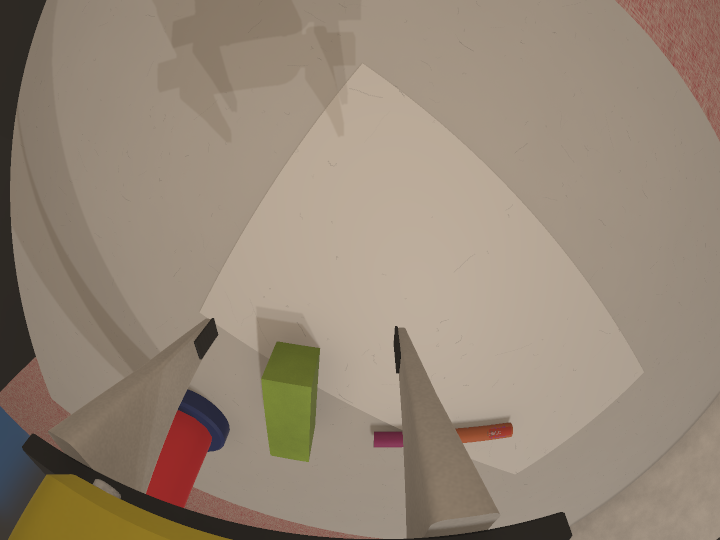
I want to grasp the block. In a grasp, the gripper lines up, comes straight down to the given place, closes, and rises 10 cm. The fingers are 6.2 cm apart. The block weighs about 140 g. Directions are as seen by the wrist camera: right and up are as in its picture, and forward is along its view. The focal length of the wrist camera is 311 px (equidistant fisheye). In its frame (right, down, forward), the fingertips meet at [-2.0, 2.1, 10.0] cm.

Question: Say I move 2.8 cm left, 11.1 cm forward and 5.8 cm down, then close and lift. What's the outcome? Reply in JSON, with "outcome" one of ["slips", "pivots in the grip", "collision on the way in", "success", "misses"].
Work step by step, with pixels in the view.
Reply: Open fingertips: [253, 375] and [336, 381]
Their height above the table: 2.9 cm
Way in: clear.
The fingers overlap it by 1.5 cm from their tips.
Width at the pads: 3.5 cm
Once gripped, the pads press on it about 10° from head-on.
Weight: about 140 g
Center of mass: [292, 407], 4.1 cm horizontally from the middle of where it's gripped
The pads can hold that.
Answer: {"outcome": "success"}
